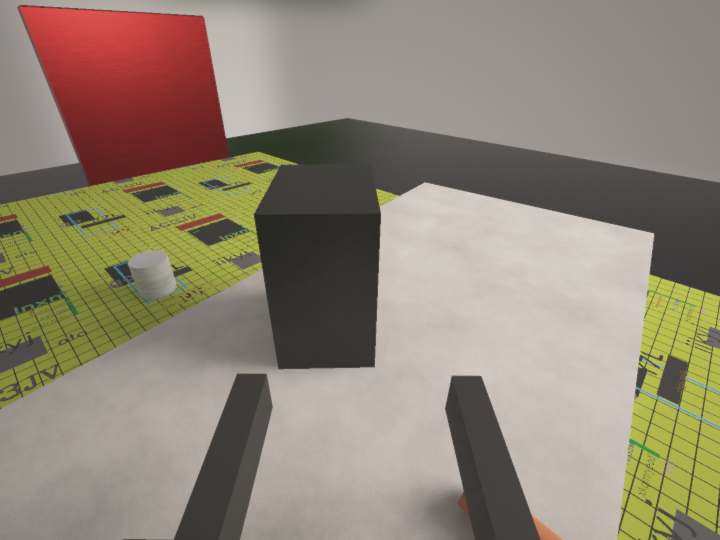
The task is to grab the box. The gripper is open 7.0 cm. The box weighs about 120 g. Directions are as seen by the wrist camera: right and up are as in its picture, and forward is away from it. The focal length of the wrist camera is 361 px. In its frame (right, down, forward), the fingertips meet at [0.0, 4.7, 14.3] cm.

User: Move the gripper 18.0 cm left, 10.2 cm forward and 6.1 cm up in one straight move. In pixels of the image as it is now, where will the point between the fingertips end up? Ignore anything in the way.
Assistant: [92, 249]

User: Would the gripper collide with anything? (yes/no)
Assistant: yes

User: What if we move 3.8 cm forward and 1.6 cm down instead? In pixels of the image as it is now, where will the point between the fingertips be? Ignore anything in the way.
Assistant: [359, 396]

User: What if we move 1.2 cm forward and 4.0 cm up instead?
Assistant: [359, 287]

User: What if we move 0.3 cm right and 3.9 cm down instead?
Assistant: [366, 489]
